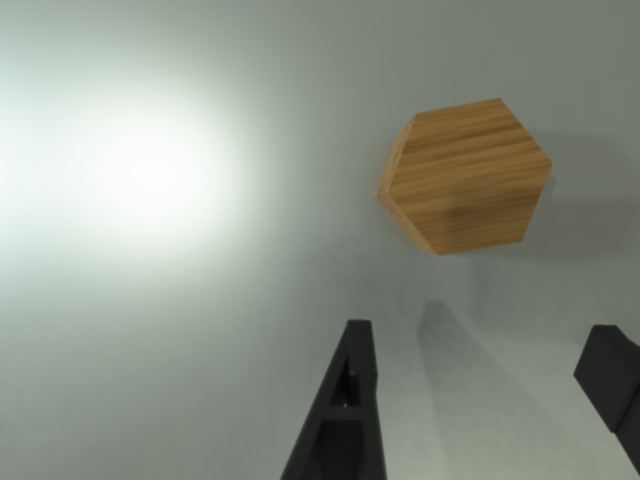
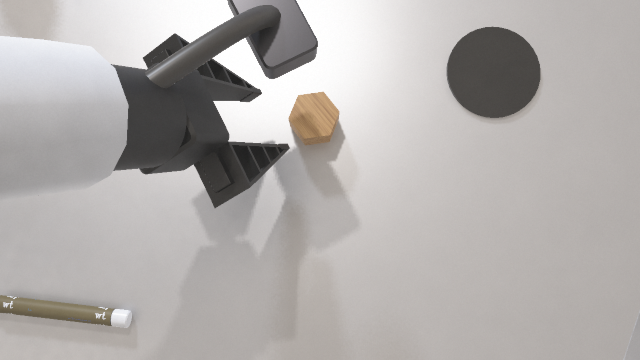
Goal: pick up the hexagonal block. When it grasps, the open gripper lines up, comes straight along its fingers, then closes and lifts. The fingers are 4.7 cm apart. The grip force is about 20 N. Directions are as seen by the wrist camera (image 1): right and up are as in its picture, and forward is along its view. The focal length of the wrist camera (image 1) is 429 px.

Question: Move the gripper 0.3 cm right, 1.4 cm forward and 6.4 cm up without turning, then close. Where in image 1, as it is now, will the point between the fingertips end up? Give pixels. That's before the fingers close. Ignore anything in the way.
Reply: (465, 83)

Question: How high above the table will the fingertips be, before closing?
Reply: 4.0 cm

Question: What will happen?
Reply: The fingers miss it, and close on air.

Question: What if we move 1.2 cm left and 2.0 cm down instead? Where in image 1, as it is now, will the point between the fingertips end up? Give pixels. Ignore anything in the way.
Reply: (422, 439)

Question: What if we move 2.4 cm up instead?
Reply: (474, 238)

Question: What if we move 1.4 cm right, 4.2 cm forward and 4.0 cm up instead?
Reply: (470, 189)

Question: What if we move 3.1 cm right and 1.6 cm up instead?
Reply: (615, 276)

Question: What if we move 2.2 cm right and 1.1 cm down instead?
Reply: (572, 398)

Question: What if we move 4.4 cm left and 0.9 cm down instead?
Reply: (278, 389)

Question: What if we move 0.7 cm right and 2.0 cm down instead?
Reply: (507, 435)
